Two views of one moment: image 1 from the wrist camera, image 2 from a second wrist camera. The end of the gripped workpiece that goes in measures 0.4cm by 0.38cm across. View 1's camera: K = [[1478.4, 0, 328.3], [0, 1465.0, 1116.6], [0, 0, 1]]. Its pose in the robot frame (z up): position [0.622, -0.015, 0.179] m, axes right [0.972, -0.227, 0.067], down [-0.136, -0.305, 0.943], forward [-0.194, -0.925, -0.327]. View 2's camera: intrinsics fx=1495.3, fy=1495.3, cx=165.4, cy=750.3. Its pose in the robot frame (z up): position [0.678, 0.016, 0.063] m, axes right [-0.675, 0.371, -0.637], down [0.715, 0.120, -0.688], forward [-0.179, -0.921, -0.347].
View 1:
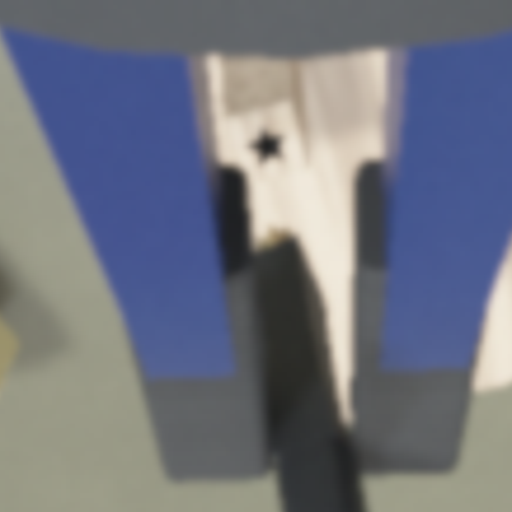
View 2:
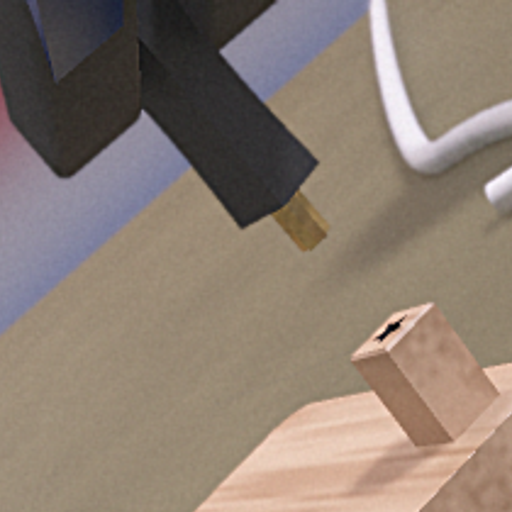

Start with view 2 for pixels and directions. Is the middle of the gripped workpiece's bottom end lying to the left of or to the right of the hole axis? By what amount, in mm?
0 mm
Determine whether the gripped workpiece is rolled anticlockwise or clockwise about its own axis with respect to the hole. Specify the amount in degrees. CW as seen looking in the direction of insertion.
Hard to tell from this view: somewhere between 4.0° clockwise and 26.0° anticlockwise. A closer look or another angle would help.
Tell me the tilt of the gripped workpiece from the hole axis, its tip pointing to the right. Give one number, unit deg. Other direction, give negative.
+3.7
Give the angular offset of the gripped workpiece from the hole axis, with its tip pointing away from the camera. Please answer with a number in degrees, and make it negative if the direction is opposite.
+2.9
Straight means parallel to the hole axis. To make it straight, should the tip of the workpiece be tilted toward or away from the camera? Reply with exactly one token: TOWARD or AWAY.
TOWARD
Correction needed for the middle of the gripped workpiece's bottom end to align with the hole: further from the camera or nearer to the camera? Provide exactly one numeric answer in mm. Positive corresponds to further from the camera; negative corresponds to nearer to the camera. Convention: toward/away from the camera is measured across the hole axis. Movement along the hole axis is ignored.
-1
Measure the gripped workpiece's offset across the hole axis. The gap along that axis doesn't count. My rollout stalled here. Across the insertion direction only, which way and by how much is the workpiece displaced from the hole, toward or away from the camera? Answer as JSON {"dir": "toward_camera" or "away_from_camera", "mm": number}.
{"dir": "away_from_camera", "mm": 1}
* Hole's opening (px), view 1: (267, 146)
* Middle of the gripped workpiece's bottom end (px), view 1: (275, 238)
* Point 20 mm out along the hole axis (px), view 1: (277, 281)
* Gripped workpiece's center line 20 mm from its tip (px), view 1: (300, 373)
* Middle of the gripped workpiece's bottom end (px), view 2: (317, 241)
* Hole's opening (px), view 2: (389, 330)
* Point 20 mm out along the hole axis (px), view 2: (278, 181)
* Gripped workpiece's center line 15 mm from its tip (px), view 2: (224, 132)
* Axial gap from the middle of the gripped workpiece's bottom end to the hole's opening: 12 mm
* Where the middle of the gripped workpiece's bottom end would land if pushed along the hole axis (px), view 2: (384, 330)
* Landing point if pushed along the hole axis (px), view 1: (269, 156)
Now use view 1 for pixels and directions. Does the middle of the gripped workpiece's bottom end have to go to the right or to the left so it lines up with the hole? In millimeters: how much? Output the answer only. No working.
0 mm
